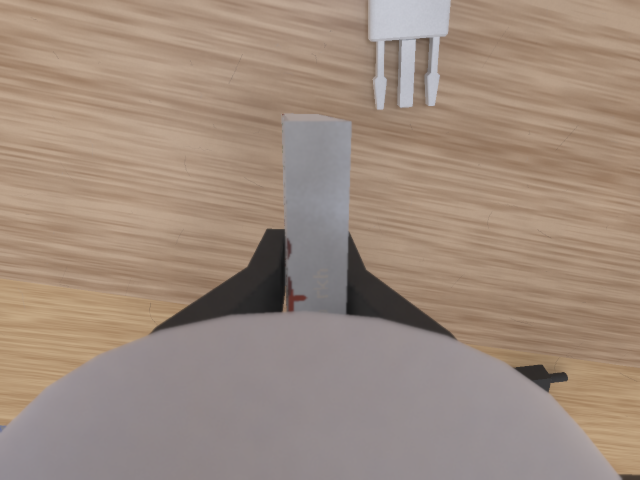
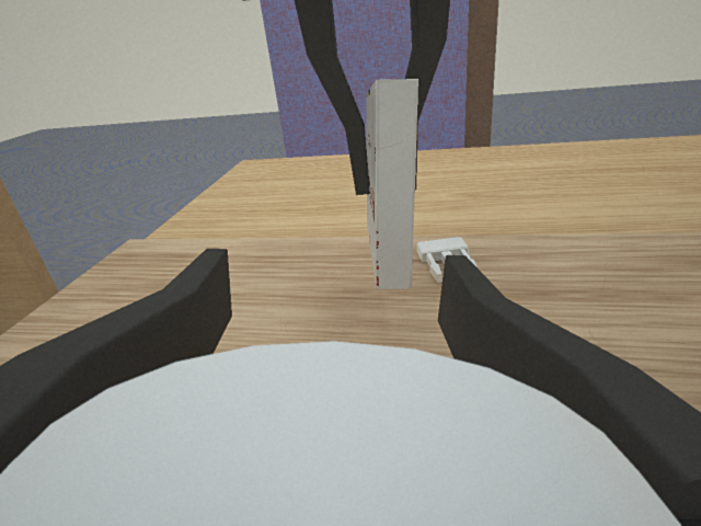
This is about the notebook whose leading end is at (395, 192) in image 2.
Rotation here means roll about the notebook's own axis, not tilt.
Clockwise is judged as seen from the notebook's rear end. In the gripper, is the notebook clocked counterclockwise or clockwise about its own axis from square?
counterclockwise
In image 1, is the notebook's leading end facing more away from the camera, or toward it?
away
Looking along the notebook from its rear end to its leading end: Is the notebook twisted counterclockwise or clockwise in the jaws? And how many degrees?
counterclockwise, 4.6°
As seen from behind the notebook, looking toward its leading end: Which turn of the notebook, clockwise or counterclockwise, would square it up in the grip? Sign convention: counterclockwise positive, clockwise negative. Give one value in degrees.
-4.6
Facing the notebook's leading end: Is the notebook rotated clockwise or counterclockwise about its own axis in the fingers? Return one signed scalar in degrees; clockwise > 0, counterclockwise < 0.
4.6
